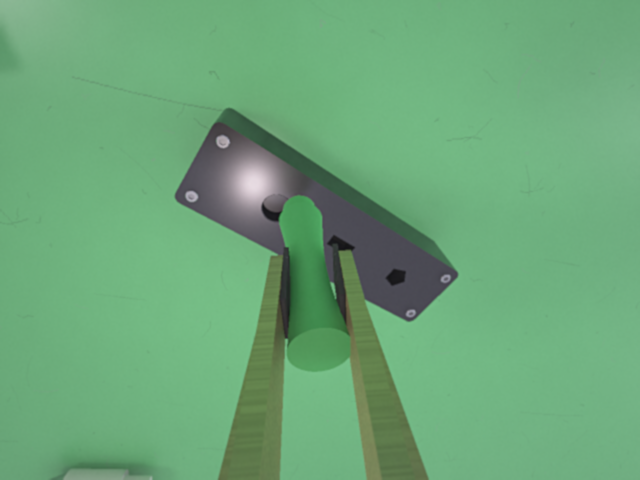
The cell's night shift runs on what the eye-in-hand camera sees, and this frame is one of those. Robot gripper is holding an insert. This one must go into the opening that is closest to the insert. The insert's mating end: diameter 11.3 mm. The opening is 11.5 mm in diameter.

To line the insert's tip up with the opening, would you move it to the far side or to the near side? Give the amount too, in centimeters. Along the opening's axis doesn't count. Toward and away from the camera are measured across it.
0.5 cm to the far side
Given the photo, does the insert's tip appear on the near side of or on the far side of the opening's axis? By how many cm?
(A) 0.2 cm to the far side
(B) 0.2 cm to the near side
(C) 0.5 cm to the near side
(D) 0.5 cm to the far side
C
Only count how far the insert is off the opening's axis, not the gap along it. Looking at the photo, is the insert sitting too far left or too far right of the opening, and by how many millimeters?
Too far right, 8 mm
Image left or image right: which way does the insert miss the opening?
Image right
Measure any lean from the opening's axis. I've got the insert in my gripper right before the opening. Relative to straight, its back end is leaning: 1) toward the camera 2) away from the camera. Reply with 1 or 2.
2
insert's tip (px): (298, 207)
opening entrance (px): (276, 208)
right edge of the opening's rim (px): (291, 208)
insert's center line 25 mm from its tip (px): (305, 249)
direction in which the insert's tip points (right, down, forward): [-0.12, -0.57, 0.82]
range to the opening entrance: 13.9 cm
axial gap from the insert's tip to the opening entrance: 1.1 cm
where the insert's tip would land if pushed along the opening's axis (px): (297, 195)
